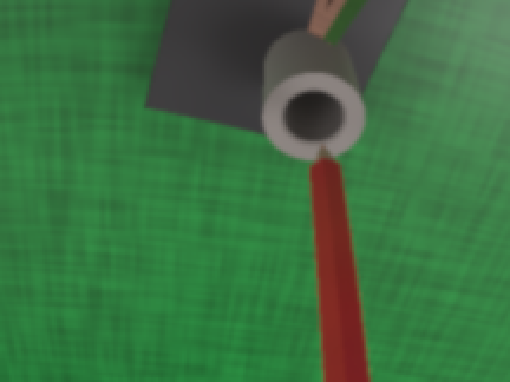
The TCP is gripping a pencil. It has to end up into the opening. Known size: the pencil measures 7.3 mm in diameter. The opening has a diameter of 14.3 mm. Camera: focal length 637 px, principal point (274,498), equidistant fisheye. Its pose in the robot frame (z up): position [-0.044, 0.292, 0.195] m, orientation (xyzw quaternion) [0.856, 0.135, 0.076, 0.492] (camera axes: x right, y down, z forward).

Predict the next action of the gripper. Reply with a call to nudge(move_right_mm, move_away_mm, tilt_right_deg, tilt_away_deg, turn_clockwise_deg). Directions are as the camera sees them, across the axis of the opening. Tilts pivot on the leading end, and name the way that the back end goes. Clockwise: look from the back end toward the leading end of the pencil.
nudge(-1.2, 0.5, 0, 0, 0)
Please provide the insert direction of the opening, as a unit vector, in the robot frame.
[0.00, 0.00, -1.00]
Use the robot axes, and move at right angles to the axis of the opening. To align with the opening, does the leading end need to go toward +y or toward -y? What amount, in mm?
0.9 mm -y
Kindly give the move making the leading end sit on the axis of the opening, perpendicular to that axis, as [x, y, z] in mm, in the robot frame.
[-0.9, -0.9, 0.0]
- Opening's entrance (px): (314,118)
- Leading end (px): (322,146)
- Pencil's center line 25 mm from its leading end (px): (329,207)
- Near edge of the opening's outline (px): (310,91)
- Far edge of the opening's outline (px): (317,143)
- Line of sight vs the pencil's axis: 28 deg
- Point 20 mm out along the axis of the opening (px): (318,156)
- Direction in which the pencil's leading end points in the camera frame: [0.00, -0.86, 0.50]
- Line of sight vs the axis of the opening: 26 deg
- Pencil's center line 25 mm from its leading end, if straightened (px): (329,207)
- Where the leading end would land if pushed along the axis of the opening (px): (318,115)
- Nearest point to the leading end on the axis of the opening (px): (317,148)
